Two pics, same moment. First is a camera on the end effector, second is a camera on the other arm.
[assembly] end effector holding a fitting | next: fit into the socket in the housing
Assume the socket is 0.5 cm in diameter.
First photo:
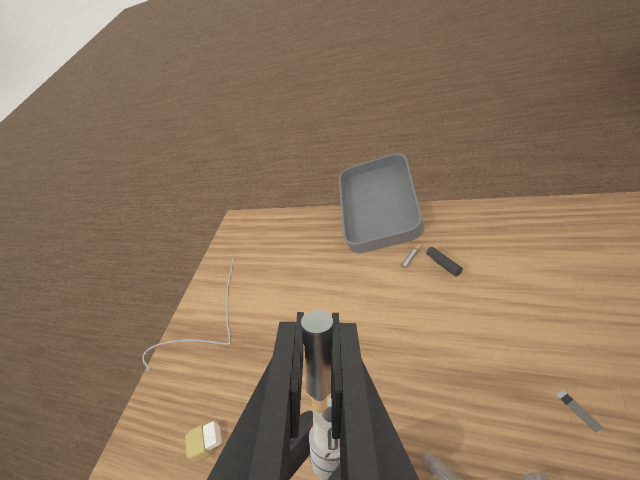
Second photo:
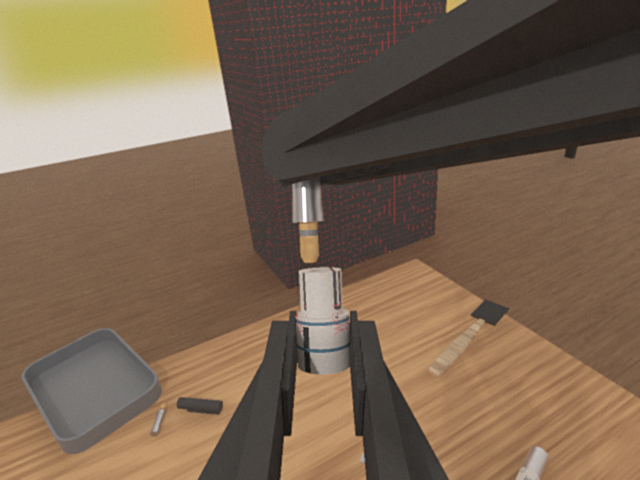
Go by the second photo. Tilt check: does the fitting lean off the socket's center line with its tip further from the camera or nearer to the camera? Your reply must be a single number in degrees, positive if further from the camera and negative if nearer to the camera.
0

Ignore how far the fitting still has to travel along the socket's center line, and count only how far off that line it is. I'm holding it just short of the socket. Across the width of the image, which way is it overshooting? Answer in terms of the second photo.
To the left.

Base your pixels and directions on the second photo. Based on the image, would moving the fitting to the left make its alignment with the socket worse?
Yes

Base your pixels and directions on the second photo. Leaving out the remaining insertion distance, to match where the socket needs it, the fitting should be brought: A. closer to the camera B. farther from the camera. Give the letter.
B

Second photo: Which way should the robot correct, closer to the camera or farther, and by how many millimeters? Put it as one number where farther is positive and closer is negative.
+2.2 mm

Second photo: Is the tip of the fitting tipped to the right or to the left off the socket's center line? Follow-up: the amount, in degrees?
0°
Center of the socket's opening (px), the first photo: (331, 414)
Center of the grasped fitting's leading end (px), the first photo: (319, 408)
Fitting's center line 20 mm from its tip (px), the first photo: (318, 360)
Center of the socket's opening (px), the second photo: (320, 270)
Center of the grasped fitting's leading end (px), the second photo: (310, 261)
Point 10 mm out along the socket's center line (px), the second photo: (318, 230)
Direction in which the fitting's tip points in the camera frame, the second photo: [0.05, 1.00, 0.04]
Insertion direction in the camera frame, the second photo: [0.05, 1.00, 0.04]
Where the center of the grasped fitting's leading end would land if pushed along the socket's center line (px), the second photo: (310, 271)
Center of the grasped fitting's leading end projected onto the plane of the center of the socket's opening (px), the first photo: (320, 413)
